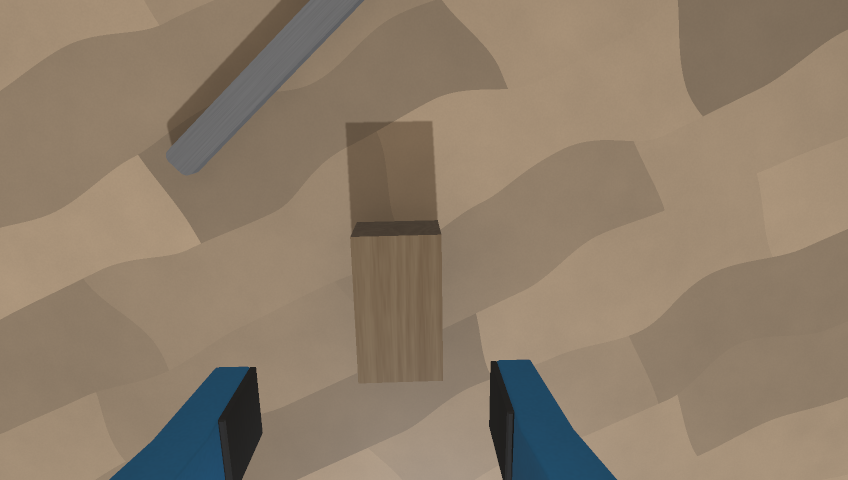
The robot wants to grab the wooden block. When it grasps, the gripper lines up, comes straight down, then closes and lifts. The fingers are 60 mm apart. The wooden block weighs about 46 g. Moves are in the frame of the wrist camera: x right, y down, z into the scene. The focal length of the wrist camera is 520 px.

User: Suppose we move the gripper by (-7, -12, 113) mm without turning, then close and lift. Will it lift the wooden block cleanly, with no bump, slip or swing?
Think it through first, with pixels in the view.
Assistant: Open fingertips: (320, 302) and (445, 299)
Their height above the table: 7 mm
Way in: clear.
The fingers overlap it by 22 mm from their tips.
Width at the pads: 38 mm
Once gripped, the pads press on it head-on.
Weight: about 46 g
Center of mass: (399, 299), 3 mm horizontally from the middle of where it's gripped
The pads can hold that.
Answer: Yes

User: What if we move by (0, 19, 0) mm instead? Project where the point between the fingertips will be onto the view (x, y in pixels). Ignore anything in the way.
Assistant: (375, 467)

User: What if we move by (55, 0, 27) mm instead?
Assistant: (557, 371)

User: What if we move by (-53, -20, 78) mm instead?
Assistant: (265, 290)

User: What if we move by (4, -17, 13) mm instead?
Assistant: (394, 325)

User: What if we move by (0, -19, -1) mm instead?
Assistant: (375, 325)

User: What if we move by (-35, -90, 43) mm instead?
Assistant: (284, 97)

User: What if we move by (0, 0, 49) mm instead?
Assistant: (389, 355)
